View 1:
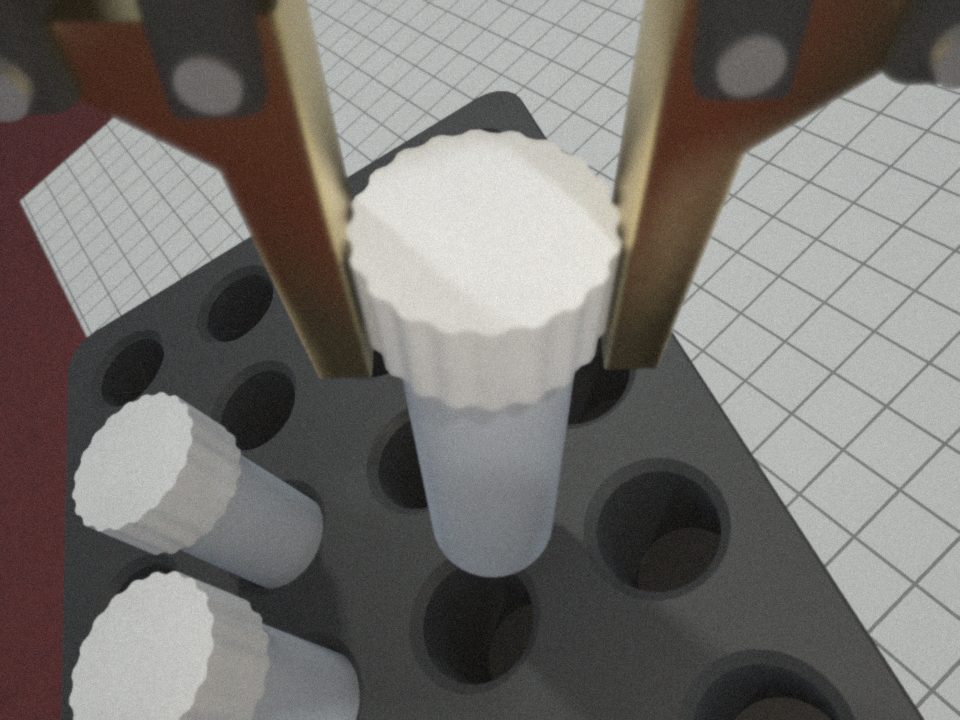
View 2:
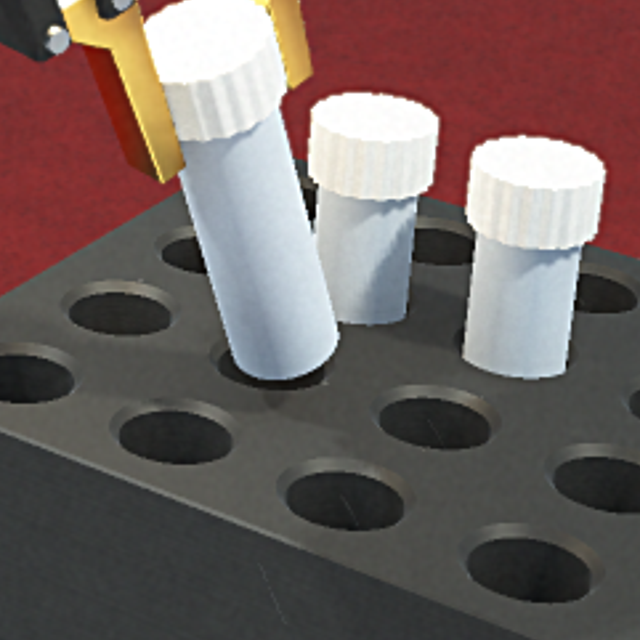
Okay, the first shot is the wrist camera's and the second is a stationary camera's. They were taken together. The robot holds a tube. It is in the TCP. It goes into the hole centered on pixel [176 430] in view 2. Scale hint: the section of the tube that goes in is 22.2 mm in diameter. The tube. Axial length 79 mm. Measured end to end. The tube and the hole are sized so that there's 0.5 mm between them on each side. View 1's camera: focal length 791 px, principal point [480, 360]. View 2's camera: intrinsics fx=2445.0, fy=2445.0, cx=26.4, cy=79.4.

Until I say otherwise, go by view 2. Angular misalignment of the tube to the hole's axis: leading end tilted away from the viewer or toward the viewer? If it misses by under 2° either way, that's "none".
Away
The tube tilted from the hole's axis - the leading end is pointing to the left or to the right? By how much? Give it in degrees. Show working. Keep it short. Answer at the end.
Leading end at [286, 345]
50 mm back along its center line: [233, 158]
If it were straight, that would be at [305, 122]
The difference has a component of 69.2 px to the left
At about 5.1 px/mm, that's 69.2 / 5.1 = 13.6 mm
Its top leans asin(13.6 / 50) = 16° that way, so its leading end points to the right
=> 16° right
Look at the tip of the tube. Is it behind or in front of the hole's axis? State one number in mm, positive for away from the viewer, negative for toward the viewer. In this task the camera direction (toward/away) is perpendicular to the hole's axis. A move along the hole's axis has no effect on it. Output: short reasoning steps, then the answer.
View 2: leading end at [286, 345], hole at [176, 430]
View 1: leading end at [492, 519], hole at [654, 526]
Let g be the gap along the axis, d the offset away from view 2's camera, and s the offset to the right in view 2
s ≈ 21.1 mm
In view 2 it looks 19.0 mm out along the axis: 0.87 g + 0.49 d - 0.01 s = 19.0
In view 1 it looks -23.9 mm across the axis (right is positive): -0.93 d - 0.37 s = -23.9
Solving: g = 12.3 mm, d = 17.3 mm
=> 17.3
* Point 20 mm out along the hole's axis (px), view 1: [626, 486]
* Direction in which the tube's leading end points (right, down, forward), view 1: [0.03, 0.55, 0.84]
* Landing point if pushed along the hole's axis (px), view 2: [281, 398]
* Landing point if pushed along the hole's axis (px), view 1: [516, 540]
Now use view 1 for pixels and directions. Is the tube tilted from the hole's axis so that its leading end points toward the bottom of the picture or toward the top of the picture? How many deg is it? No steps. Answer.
1° down
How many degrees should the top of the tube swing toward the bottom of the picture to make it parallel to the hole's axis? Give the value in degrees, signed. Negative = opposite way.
1
